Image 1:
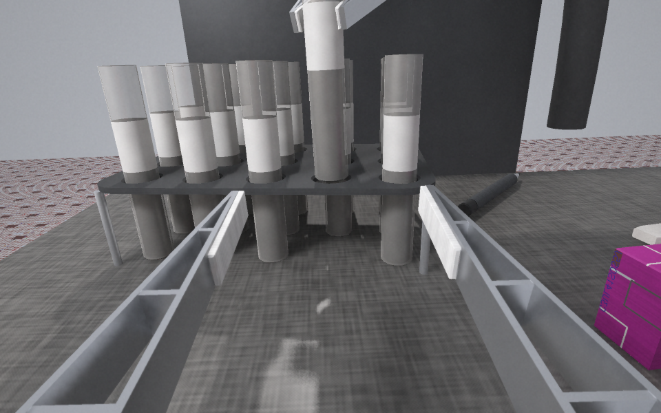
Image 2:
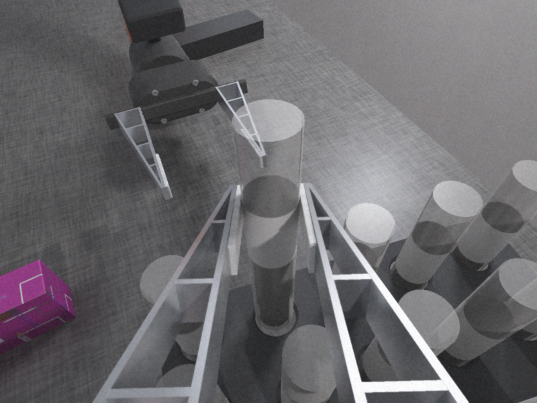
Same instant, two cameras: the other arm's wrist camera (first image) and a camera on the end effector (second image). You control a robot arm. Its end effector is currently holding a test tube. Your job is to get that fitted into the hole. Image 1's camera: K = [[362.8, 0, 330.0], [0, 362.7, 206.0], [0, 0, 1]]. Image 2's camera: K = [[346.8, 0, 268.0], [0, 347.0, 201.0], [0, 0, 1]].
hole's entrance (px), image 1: [331, 177]
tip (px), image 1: [331, 176]
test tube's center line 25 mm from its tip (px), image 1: [329, 134]
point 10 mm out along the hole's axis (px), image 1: [330, 161]
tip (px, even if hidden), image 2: [274, 312]
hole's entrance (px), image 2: [275, 314]
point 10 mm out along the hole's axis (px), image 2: [275, 307]
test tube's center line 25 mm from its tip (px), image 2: [273, 289]
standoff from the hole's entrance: 0.7 mm
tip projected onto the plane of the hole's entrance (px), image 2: [274, 313]
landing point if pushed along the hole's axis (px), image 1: [331, 178]
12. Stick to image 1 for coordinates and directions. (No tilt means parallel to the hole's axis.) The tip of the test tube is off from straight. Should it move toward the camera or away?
toward
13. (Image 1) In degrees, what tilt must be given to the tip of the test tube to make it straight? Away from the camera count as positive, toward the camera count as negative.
-3°
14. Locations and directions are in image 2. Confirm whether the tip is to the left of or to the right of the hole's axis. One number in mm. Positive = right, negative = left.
-0.7
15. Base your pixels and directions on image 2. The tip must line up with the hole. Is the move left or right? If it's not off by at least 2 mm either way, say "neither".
neither
